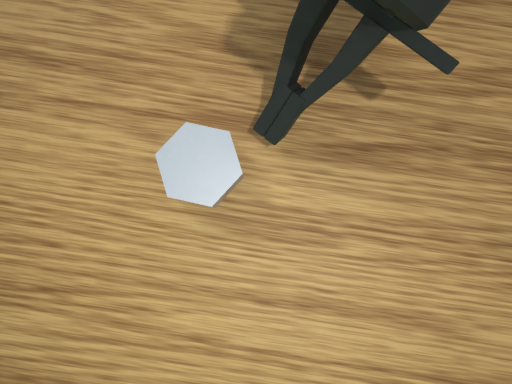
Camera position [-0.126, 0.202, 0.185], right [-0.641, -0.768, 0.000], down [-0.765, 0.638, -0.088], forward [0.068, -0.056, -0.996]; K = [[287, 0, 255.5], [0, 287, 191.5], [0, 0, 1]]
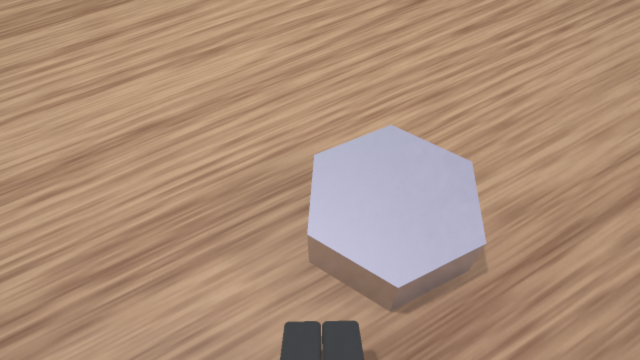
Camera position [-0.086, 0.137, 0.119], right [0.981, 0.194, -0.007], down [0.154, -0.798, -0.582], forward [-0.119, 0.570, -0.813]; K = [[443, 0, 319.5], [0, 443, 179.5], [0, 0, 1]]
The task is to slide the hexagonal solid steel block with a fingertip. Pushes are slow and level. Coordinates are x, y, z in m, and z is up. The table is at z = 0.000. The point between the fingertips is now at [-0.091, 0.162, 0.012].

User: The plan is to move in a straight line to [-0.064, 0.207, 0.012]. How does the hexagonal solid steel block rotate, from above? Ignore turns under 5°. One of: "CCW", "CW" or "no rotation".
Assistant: CCW
